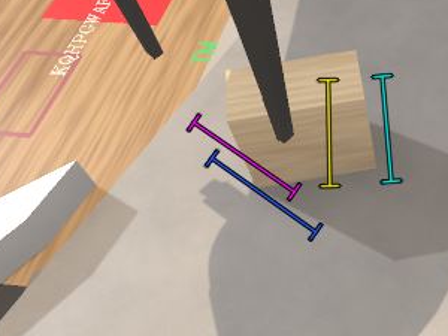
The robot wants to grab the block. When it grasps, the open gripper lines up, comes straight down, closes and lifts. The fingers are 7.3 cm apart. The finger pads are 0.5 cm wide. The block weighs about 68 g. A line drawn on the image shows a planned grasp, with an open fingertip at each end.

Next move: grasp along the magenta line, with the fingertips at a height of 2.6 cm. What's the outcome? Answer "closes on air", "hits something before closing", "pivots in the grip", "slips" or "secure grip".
slips
